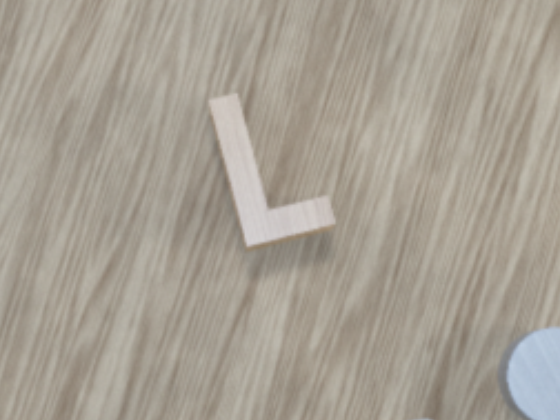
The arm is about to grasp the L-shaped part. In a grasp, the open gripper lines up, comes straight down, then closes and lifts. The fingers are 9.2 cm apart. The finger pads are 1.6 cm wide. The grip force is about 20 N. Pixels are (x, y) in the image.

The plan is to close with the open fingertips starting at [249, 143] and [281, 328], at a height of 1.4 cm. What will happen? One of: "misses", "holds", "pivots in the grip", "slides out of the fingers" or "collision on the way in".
collision on the way in
